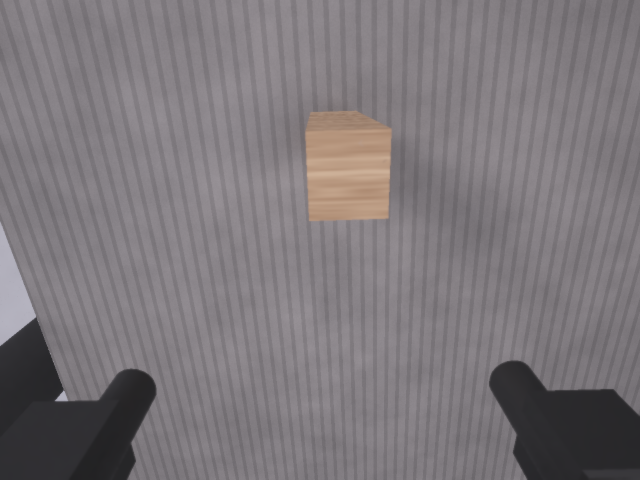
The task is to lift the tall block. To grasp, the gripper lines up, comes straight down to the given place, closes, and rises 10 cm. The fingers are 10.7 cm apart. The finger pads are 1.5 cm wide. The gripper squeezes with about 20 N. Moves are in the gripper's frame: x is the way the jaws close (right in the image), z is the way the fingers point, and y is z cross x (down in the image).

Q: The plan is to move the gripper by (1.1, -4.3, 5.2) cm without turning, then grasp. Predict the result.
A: It's held firmly, and lifts cleanly.

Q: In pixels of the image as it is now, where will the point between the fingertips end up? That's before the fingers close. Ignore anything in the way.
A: (347, 205)

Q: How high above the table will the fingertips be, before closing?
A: 11.1 cm
